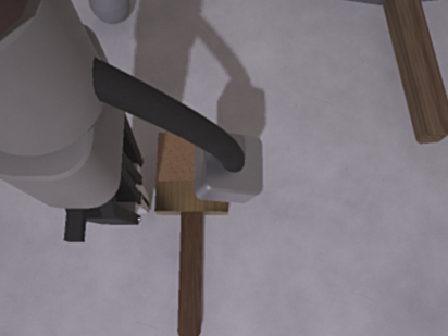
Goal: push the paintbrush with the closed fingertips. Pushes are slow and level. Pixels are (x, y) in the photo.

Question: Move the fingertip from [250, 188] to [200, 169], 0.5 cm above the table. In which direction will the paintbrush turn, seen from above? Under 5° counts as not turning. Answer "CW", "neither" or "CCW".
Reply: CCW
